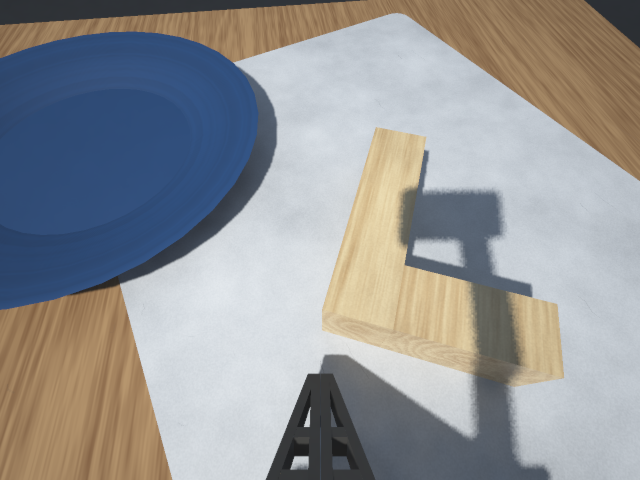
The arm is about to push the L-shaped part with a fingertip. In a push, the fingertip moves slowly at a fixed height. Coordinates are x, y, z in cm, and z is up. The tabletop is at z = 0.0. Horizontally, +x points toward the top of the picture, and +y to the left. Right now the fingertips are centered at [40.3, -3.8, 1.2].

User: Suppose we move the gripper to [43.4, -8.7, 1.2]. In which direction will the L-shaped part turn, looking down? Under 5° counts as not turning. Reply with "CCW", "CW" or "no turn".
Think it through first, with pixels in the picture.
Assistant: The push goes from [320, 380] to [429, 302].
In the picture, it goes mostly right.
The center of mass is at [403, 259].
The push's line passes below the center of mass.
Pushing right, below the center of mass, turns it counterclockwise.
Answer: CCW

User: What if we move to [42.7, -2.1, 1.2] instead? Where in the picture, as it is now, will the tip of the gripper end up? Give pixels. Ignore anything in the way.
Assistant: [280, 319]

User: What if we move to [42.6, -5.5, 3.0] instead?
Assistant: [363, 307]

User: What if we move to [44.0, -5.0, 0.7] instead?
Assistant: [345, 295]
